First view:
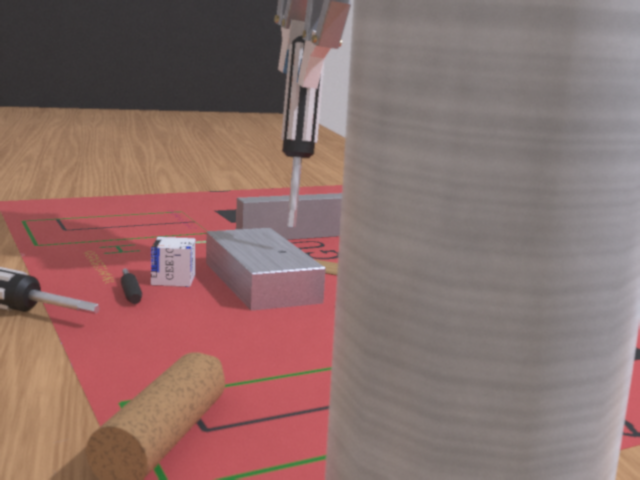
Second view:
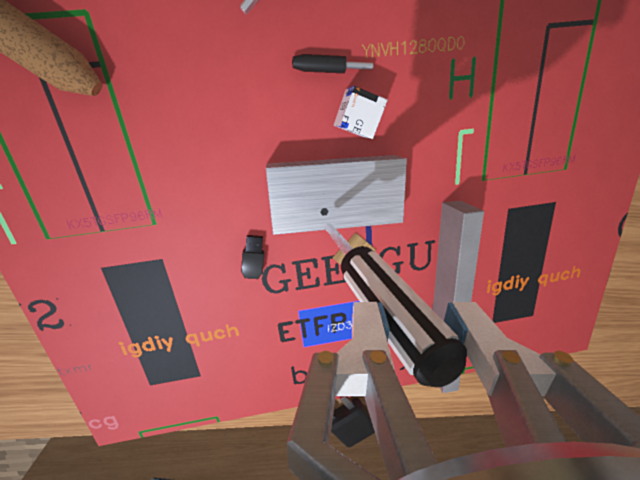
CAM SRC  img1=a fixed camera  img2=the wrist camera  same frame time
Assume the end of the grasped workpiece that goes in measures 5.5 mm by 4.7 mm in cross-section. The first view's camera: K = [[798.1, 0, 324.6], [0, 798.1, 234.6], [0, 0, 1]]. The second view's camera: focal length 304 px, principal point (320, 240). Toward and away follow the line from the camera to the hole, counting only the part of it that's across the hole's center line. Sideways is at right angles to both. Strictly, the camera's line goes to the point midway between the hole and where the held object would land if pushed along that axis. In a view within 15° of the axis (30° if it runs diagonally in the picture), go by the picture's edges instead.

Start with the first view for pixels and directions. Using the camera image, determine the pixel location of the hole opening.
(282, 251)
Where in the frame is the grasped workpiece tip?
(291, 226)
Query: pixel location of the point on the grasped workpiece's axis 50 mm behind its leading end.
(298, 144)
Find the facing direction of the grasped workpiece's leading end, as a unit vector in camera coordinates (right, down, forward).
[-0.09, 0.99, 0.05]
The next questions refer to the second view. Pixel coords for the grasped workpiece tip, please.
(328, 226)
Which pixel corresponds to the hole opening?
(324, 211)
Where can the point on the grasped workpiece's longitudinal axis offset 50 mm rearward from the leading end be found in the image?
(362, 268)
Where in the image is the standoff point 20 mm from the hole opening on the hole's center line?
(329, 220)
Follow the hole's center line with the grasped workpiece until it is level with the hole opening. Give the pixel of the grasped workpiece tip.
(324, 219)
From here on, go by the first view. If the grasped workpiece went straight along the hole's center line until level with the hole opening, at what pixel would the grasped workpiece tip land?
(290, 251)
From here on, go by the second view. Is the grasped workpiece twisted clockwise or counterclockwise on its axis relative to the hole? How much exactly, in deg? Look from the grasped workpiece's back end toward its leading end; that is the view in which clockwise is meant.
Unclear from this view: somewhere between 24° clockwise and 7° counterclockwise. A closer look or another angle would help.
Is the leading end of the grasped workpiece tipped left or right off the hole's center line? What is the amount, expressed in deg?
left, 6°
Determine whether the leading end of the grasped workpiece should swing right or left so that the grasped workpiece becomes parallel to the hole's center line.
right
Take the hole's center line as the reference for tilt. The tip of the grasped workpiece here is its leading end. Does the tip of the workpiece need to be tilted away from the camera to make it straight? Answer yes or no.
yes
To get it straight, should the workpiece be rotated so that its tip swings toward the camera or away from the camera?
Away from the camera
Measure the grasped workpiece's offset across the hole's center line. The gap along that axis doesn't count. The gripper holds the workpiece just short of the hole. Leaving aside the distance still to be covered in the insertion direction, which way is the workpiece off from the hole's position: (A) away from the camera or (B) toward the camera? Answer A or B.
A
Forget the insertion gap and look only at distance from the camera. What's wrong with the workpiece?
Too far from the camera.
